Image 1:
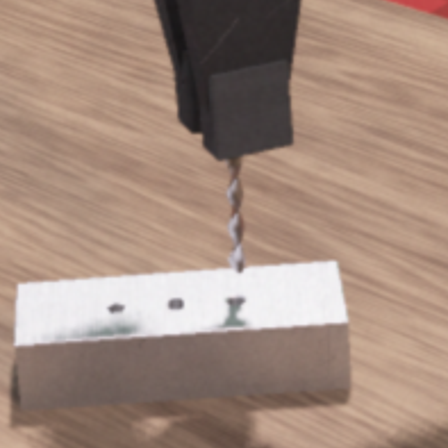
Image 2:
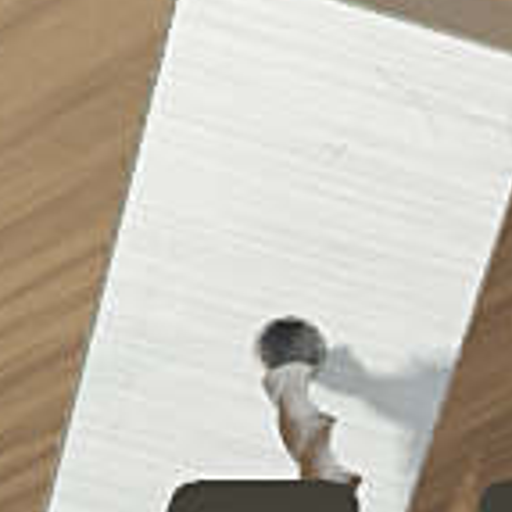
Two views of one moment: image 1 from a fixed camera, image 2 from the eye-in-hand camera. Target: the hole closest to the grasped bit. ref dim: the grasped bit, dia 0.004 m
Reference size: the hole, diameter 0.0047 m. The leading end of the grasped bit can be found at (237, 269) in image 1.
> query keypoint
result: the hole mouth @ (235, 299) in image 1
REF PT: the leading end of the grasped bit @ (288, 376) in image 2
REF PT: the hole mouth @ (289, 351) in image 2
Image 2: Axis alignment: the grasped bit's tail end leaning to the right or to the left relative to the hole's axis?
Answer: Right
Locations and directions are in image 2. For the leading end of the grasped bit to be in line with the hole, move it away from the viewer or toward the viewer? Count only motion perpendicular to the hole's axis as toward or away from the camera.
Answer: Away
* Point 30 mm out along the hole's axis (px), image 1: (228, 192)
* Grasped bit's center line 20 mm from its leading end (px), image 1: (235, 204)
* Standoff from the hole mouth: 8.2 mm
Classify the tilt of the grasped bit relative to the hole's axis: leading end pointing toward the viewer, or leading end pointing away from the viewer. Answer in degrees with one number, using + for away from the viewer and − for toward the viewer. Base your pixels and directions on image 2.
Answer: -1
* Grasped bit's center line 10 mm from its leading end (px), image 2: (308, 427)
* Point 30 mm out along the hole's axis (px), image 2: (291, 507)
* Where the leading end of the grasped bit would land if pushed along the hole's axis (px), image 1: (239, 298)
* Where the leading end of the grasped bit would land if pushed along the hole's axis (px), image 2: (287, 338)
